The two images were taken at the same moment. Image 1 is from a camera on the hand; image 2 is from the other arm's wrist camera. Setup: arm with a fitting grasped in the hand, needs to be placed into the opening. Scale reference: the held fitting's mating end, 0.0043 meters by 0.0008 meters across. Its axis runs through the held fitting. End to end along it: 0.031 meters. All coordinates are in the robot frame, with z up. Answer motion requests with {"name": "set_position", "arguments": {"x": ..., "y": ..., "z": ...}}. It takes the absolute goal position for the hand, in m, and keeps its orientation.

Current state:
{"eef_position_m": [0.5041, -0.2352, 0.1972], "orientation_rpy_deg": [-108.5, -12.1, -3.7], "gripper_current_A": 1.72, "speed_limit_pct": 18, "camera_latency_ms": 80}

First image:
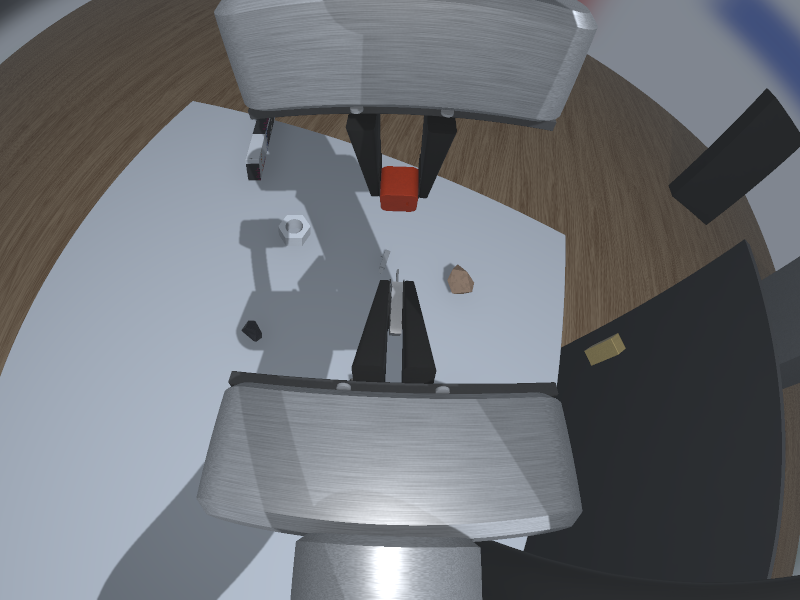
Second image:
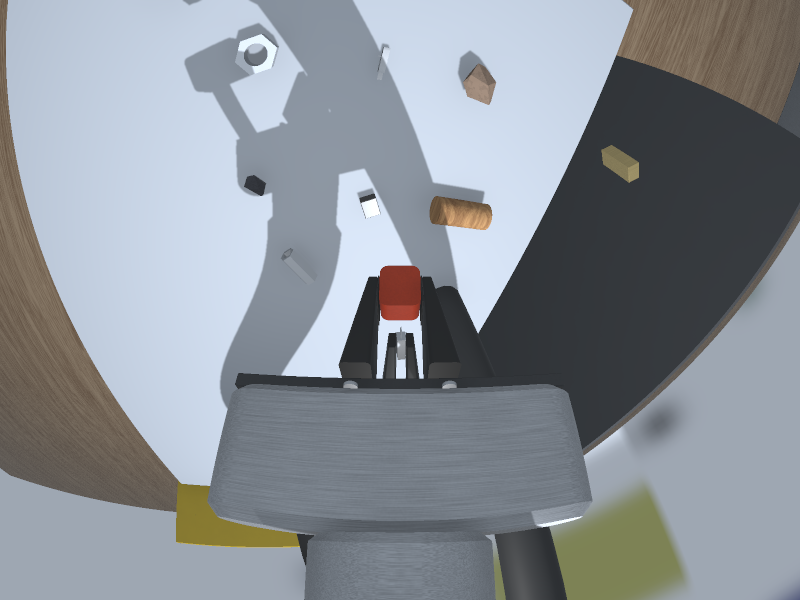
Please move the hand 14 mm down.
{"name": "set_position", "arguments": {"x": 0.5041, "y": -0.2352, "z": 0.1832}}
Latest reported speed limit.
18%
